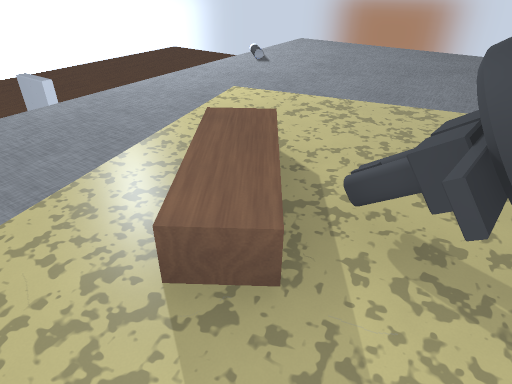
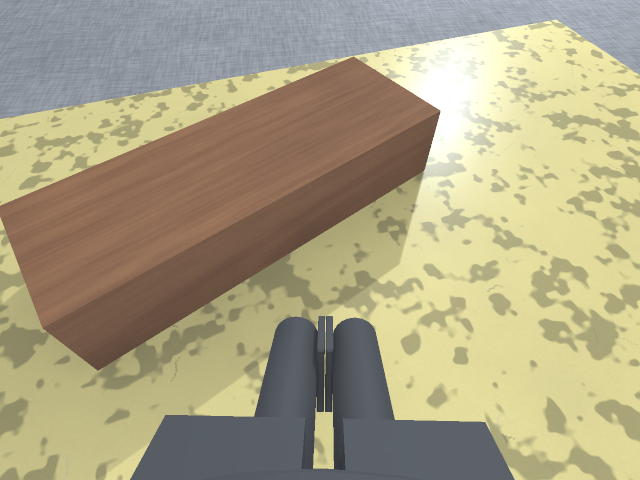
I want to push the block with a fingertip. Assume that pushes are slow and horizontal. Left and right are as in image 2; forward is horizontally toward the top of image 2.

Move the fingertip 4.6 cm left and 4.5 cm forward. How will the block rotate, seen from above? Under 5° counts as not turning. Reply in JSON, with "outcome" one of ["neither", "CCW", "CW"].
{"outcome": "CW"}
